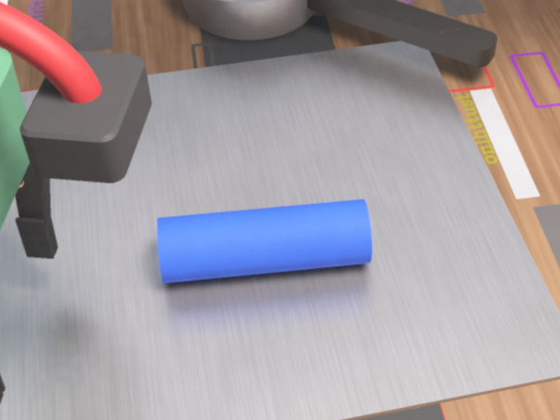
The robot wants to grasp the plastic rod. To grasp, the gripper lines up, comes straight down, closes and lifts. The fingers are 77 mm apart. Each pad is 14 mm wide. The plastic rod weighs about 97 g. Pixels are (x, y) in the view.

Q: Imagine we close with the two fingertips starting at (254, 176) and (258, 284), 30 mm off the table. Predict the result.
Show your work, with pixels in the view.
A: Way in: clear.
The fingers overlap it by 6 mm from their tips.
They meet a corner or a slope.
That's too steep for friction to hold.
Answer: It slips out of the fingers as they lift.
